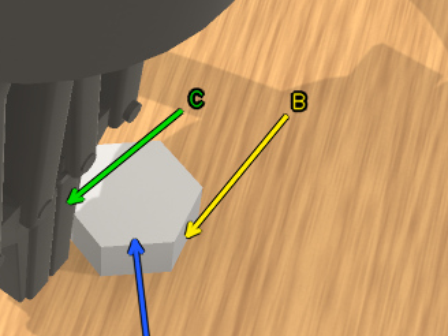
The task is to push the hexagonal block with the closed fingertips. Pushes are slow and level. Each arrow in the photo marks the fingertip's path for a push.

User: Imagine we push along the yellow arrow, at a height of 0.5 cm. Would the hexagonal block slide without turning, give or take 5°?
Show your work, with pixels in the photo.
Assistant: The push goes from (286, 116) to (187, 235).
In the photo, it goes mostly down.
The center of mass is at (130, 207).
The push's line passes right of the center of mass.
Pushing down, right of the center of mass, turns it clockwise.
Answer: No
